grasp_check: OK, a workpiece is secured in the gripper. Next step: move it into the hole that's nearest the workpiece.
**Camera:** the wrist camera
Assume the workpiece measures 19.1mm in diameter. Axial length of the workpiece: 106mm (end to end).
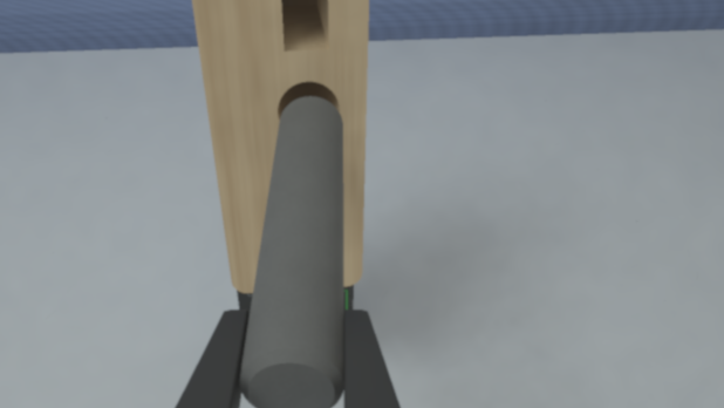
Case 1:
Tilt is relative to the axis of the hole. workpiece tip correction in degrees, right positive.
-6
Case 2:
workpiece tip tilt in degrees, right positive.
6
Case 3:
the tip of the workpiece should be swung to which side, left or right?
left
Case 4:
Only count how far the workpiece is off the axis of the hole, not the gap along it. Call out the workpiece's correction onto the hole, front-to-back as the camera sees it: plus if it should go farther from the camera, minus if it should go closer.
+0.9 mm
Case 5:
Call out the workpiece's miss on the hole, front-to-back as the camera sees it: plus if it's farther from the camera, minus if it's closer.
-0.9 mm
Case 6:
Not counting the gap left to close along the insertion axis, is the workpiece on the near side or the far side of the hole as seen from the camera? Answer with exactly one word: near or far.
near
